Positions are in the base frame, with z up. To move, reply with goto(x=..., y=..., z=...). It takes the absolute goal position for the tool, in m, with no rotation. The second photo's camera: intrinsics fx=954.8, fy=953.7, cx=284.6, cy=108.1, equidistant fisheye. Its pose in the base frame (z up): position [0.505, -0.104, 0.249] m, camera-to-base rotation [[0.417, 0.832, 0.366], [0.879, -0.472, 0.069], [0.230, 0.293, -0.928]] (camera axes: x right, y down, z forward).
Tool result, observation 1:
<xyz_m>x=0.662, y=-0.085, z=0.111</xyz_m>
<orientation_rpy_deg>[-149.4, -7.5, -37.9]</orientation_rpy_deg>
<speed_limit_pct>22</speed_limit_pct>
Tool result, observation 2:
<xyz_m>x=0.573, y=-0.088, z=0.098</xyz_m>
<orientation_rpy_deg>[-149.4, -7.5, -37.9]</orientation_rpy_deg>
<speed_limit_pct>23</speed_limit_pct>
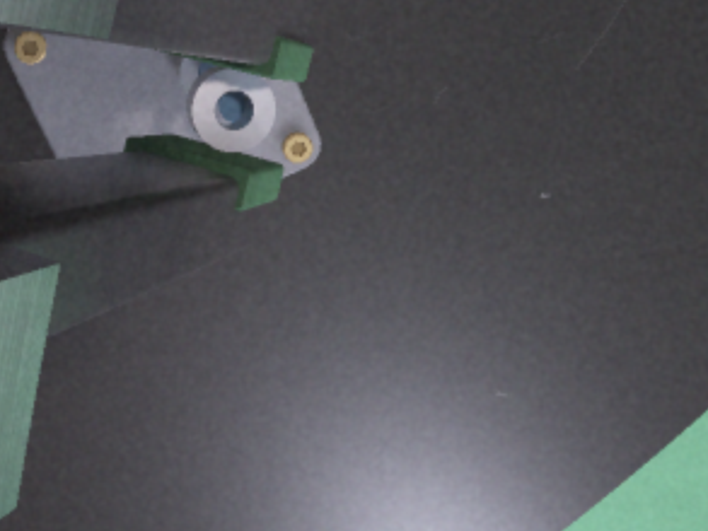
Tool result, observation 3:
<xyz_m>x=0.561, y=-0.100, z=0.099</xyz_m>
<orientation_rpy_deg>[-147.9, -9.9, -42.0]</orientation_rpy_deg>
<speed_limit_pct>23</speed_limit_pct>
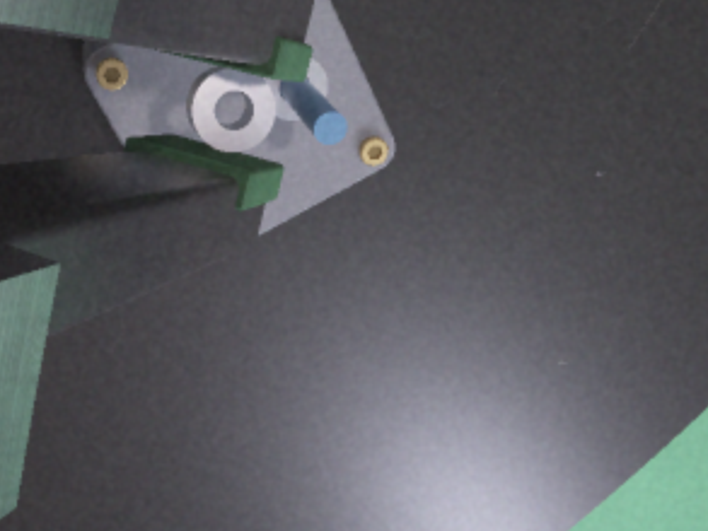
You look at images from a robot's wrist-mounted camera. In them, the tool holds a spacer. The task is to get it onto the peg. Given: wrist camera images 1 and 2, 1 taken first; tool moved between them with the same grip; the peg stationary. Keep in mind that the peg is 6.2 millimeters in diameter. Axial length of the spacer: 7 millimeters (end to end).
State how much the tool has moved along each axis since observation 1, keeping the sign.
x=-0.101, y=-0.015, z=-0.012
